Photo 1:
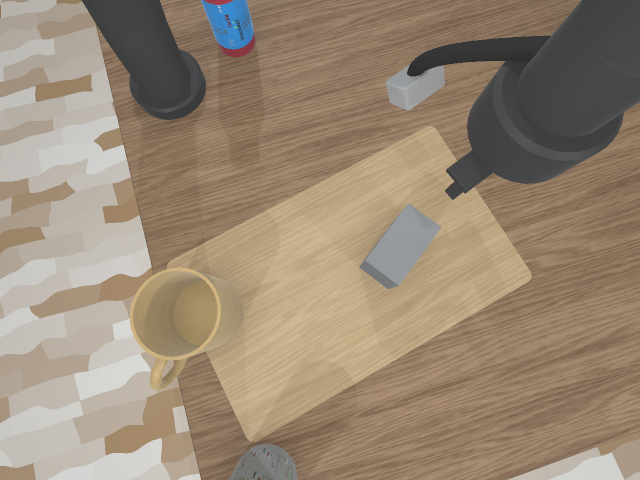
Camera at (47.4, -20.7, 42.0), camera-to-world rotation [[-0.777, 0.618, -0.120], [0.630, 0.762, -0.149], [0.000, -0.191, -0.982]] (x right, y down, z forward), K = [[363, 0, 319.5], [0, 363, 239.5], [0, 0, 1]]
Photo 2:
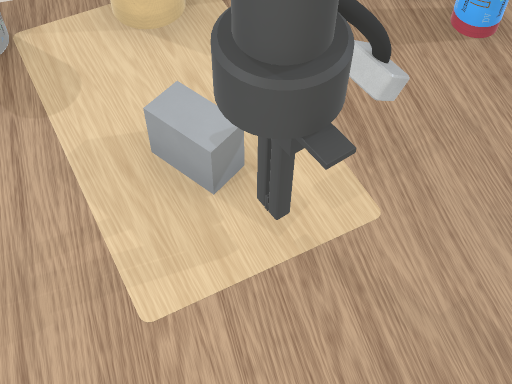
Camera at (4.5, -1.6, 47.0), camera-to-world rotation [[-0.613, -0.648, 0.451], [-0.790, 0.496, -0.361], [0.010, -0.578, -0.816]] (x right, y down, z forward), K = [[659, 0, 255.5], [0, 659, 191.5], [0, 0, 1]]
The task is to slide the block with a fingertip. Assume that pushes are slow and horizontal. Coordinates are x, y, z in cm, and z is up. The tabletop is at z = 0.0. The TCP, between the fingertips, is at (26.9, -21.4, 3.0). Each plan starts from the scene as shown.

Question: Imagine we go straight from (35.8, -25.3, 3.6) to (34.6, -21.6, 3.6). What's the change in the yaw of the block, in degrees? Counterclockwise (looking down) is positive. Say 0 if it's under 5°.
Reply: -25

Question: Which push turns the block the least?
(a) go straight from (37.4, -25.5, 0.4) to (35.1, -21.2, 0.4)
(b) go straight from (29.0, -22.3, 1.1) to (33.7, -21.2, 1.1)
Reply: (b)

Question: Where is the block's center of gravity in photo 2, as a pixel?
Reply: (195, 137)

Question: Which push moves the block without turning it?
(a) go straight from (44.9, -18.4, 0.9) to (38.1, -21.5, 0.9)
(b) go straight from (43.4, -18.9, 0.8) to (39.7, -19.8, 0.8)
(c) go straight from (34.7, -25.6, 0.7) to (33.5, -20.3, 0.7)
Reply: (b)

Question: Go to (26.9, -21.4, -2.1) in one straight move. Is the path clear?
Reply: No

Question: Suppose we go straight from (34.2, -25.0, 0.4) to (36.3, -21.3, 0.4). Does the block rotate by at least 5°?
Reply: Yes
